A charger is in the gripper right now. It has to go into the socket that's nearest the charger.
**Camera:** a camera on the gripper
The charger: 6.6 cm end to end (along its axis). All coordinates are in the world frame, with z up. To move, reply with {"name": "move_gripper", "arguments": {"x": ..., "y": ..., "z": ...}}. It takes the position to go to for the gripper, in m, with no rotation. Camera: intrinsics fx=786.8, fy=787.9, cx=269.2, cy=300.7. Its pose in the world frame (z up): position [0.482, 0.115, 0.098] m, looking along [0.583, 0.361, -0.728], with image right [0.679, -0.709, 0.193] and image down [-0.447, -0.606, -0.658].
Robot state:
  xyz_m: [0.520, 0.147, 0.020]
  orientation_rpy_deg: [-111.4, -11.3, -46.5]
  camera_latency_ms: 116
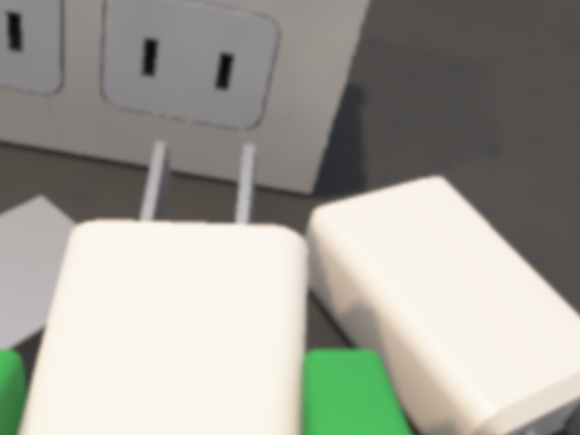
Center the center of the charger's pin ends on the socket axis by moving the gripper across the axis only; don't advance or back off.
{"name": "move_gripper", "arguments": {"x": 0.516, "y": 0.151, "z": 0.019}}
